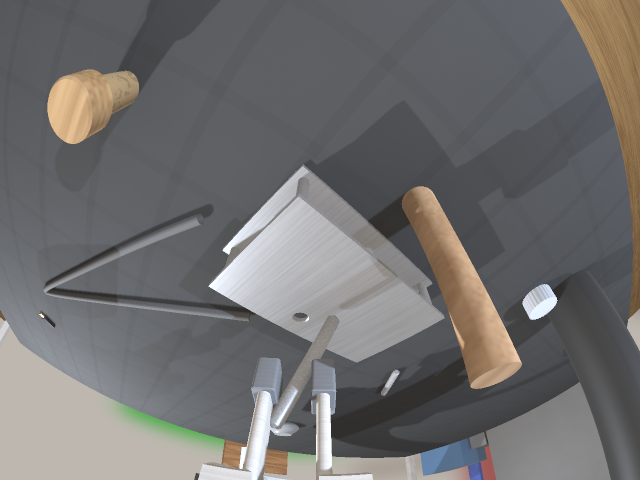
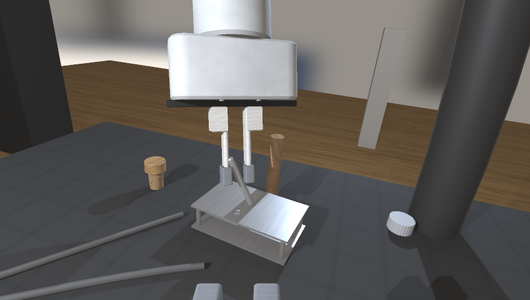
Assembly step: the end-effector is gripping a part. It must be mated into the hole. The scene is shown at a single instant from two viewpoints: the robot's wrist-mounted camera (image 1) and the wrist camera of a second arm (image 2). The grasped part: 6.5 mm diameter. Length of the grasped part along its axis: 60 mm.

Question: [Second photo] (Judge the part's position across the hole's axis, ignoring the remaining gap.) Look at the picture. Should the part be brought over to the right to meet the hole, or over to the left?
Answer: left
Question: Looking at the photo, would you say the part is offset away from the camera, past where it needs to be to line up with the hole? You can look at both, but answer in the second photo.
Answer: Yes
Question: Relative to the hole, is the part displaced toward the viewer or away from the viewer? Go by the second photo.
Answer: Away from the viewer
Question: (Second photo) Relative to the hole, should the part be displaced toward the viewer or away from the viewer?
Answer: Toward the viewer
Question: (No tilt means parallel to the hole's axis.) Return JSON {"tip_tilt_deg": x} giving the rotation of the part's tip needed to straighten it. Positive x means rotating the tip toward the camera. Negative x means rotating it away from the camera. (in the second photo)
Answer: {"tip_tilt_deg": 5.7}
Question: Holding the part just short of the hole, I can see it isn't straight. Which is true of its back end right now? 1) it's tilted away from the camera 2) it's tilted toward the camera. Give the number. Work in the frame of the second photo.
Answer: 2
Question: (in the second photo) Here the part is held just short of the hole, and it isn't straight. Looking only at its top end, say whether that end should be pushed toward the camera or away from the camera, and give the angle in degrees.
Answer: Away from the camera, 5.7°
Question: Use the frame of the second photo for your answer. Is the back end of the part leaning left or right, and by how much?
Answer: Left, 23.9°
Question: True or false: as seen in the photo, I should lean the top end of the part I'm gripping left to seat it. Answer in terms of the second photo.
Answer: False
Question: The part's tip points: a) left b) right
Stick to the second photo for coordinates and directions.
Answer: b
